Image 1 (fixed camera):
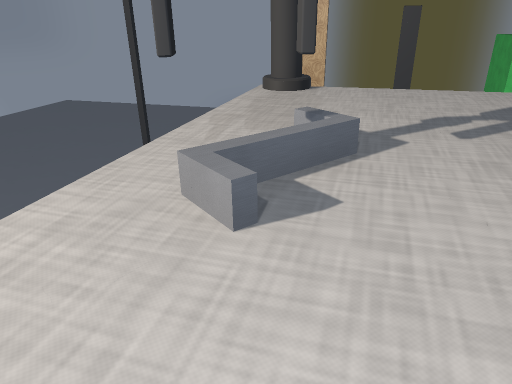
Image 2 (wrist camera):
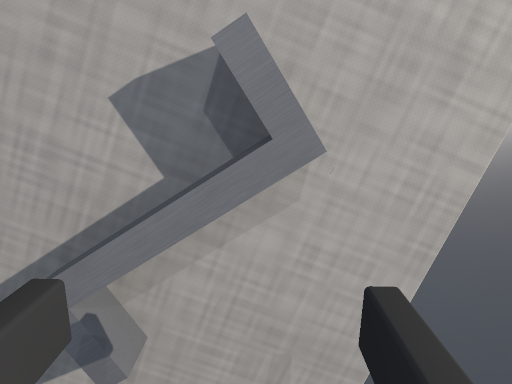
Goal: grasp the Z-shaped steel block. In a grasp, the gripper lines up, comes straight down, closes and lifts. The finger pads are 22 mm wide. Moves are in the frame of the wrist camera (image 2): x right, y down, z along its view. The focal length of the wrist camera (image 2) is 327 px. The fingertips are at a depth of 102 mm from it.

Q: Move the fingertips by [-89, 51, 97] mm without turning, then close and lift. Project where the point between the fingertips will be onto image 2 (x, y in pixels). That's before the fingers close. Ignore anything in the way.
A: [88, 336]

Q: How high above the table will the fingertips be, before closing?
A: 9 mm

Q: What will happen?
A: It swings in the fingers, since they grip too far from its center of mass.

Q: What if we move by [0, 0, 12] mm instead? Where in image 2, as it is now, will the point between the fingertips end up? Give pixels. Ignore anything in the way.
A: [219, 299]

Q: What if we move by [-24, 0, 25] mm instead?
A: [162, 288]

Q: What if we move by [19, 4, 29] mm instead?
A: [272, 294]

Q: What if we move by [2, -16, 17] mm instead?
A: [227, 249]

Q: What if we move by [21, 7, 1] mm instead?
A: [282, 333]

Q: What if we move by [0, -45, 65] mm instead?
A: [230, 177]

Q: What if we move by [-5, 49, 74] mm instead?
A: [222, 353]

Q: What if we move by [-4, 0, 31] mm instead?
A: [215, 283]
